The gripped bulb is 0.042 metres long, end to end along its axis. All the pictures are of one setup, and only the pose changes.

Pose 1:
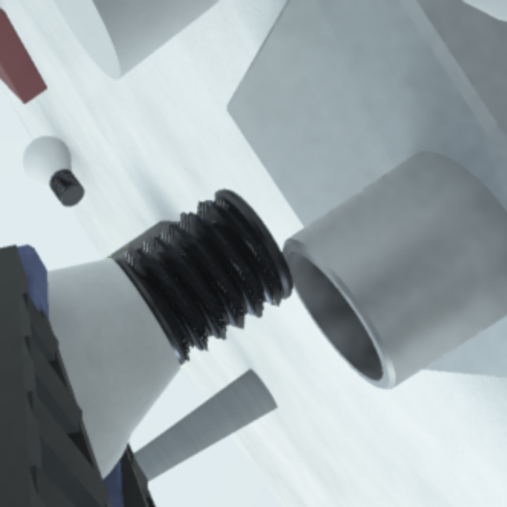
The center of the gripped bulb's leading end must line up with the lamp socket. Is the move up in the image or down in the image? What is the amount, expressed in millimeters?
Down, 10.6 mm

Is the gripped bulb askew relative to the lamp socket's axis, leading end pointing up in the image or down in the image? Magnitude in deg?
Down, 1°
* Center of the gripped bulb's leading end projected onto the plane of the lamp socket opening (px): (263, 237)

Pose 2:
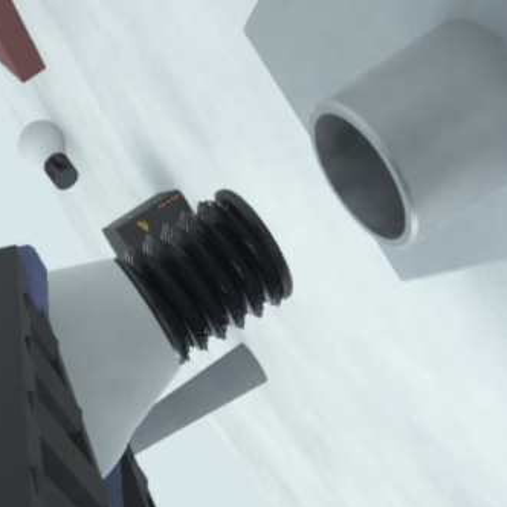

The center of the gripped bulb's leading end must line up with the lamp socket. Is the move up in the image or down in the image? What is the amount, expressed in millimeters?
0.0 mm

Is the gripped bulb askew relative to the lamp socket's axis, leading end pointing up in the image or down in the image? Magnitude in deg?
0°
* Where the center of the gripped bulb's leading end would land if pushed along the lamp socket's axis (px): (358, 177)

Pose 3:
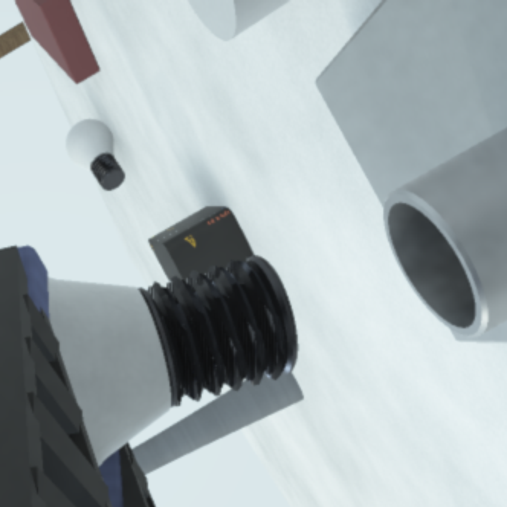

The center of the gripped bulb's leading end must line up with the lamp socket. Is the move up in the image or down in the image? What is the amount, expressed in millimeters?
Down, 3.5 mm

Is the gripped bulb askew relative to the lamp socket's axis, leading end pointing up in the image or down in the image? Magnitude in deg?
Down, 13°
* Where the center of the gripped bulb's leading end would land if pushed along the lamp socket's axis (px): (411, 238)

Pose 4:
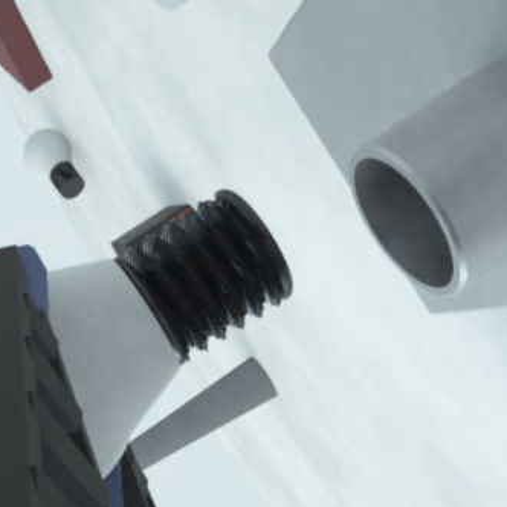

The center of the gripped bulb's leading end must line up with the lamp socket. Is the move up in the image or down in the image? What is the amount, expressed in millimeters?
Down, 6.3 mm

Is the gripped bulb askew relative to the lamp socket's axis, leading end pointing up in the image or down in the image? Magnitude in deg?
0°
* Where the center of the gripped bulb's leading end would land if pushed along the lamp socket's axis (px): (355, 179)

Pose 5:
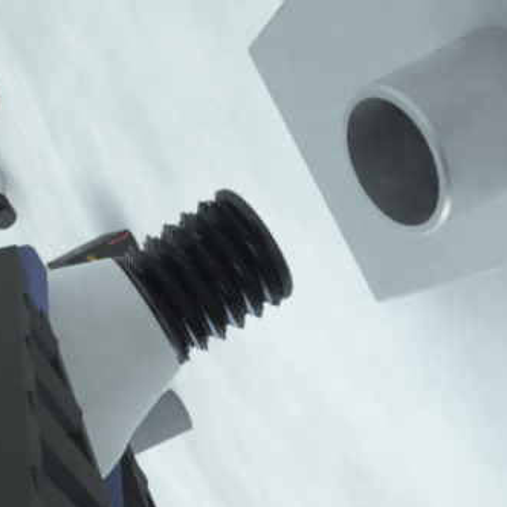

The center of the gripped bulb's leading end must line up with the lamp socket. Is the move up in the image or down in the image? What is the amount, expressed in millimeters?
Up, 1.0 mm

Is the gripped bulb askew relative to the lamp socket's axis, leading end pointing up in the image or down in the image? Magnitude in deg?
Up, 5°
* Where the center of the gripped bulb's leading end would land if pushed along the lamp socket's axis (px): (406, 165)

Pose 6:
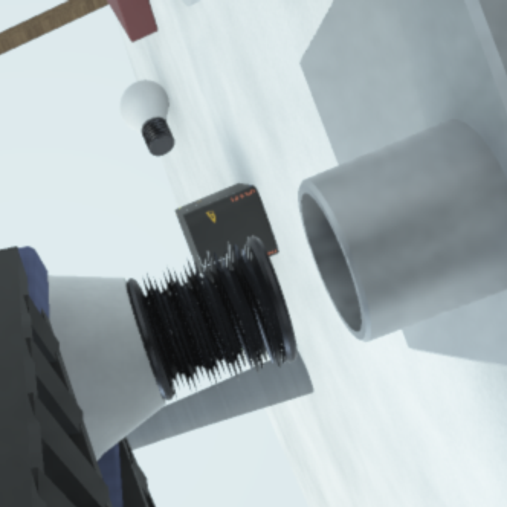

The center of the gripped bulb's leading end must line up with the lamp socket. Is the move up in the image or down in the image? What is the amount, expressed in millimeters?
Up, 1.3 mm

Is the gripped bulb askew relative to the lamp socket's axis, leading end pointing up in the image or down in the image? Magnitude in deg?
Down, 3°
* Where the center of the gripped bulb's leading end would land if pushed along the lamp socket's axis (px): (337, 274)

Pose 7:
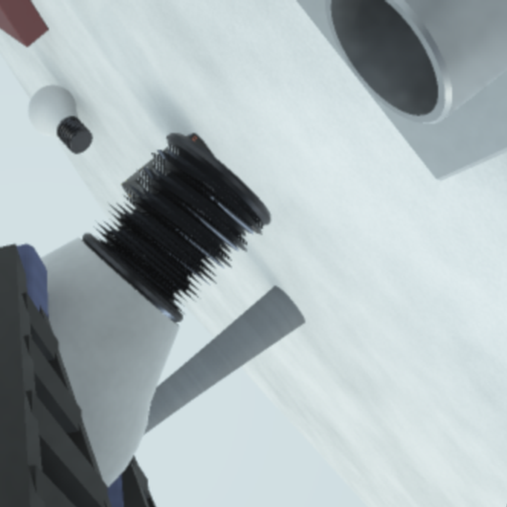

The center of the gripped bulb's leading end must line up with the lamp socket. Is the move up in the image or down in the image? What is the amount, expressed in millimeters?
Down, 0.3 mm

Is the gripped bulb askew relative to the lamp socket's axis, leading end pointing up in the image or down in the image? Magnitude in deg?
Up, 11°
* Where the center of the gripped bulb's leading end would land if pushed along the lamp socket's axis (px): (381, 48)

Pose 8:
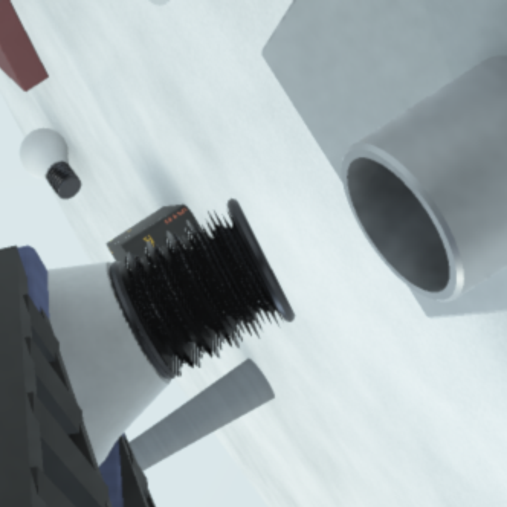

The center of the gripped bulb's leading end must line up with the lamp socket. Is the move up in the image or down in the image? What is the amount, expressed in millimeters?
Down, 4.1 mm

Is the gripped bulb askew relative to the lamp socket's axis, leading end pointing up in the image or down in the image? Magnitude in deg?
Down, 6°
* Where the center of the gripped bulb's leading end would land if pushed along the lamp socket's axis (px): (371, 191)
